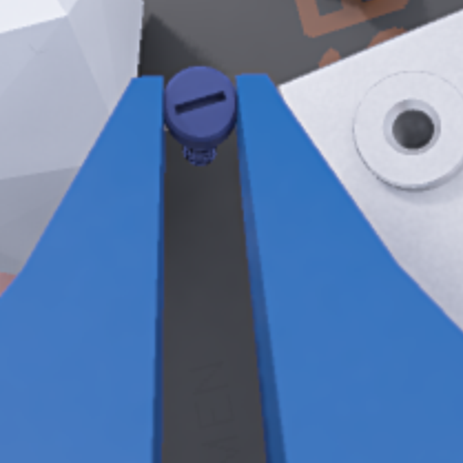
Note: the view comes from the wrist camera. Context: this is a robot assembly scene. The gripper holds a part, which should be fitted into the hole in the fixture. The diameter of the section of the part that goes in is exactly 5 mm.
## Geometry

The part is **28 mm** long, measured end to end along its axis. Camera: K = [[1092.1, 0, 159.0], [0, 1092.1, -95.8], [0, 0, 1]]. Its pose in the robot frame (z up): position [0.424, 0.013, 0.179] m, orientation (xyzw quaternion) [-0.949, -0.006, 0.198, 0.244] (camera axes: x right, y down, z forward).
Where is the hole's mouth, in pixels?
(411, 126)
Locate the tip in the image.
(199, 149)
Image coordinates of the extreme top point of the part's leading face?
(199, 133)
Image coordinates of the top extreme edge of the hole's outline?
(409, 106)
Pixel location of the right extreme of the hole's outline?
(432, 124)
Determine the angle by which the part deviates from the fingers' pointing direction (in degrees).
44°
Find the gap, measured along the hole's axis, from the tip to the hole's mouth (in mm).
10.0 mm
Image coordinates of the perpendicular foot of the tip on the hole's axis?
(398, 105)
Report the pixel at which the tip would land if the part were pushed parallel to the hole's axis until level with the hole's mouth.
(222, 168)
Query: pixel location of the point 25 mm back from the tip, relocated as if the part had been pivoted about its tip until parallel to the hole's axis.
(132, 94)
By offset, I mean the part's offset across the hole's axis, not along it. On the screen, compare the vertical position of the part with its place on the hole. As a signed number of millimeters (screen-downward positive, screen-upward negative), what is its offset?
+3.0 mm
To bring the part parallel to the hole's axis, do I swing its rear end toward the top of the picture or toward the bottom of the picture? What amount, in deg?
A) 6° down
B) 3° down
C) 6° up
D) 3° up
C
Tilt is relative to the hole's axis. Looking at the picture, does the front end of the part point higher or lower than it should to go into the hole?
higher
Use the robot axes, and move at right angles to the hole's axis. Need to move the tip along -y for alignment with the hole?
no
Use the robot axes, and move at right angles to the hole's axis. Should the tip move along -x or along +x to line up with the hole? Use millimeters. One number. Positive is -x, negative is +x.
-28.9
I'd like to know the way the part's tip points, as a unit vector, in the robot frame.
[-0.35, 0.06, -0.93]
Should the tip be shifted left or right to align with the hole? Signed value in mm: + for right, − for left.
+29.5
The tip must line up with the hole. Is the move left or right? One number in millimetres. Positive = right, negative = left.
+29.5
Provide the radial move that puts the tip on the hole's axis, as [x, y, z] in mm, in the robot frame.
[28.9, 6.4, 0.0]
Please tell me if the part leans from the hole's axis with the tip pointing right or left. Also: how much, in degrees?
left, 20°
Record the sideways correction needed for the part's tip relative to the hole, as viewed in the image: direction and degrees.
Right, 20°
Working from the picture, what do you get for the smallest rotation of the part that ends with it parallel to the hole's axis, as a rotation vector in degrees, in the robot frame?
[-3, -21, 0]
